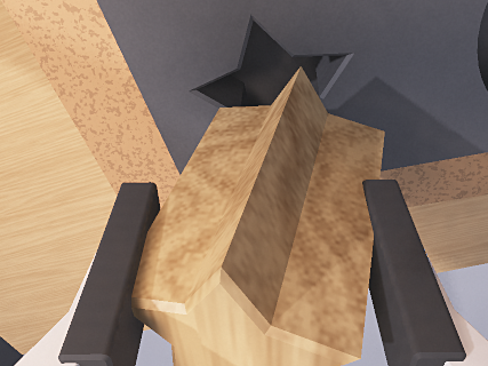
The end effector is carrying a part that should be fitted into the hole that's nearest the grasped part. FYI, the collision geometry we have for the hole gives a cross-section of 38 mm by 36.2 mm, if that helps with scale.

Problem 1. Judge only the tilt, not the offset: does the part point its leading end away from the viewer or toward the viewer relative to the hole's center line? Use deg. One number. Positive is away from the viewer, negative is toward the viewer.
-4
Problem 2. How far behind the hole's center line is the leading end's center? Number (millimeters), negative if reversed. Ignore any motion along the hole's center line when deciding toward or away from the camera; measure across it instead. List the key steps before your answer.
Leading end at [298, 137], hole at [275, 96]
Gap along the axis ≈ 13.1 mm
Pushed straight in, it lands at [297, 107]
Its miss has a component of 11.6 px away from the viewer
Scale that way ≈ 3.44 px/mm
Offset = 11.6 / 3.44 = 3.4 mm
=> 3.4
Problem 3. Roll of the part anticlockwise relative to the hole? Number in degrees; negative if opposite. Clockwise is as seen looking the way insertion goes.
-15
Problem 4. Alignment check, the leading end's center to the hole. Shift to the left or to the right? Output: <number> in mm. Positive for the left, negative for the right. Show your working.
Leading end at [298, 137], hole at [275, 96]
Gap along the axis ≈ 13.1 mm
Pushed straight in, it lands at [297, 107]
Its miss has a component of 22.2 px to the right
Scale that way ≈ 4.0 px/mm
Offset = 22.2 / 4.0 = 5.6 mm
=> 5.6
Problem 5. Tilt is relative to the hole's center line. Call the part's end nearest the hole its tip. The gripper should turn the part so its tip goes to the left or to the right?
So the tip goes to the left.
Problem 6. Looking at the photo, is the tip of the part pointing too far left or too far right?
It's pointing too far right.
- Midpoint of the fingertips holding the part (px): [258, 206]
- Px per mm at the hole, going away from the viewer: 3.5
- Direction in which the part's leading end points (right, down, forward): [0.28, -0.61, 0.74]
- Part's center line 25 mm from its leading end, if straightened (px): [302, 215]
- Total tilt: 13 degrees
